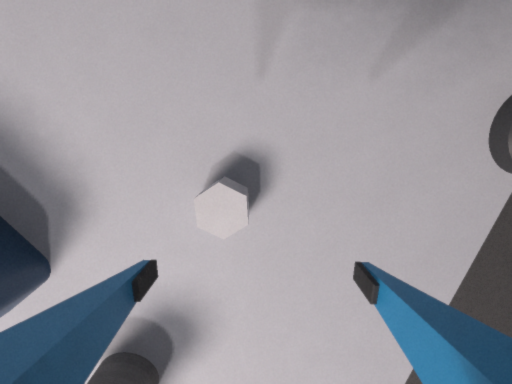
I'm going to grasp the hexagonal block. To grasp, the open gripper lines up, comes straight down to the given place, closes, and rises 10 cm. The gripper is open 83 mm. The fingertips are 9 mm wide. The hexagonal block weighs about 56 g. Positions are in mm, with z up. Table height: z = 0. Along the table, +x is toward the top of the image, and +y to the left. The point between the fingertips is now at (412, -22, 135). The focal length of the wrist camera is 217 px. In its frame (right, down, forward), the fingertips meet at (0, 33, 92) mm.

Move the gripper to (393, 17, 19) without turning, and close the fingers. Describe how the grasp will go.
It's held firmly, and lifts cleanly.
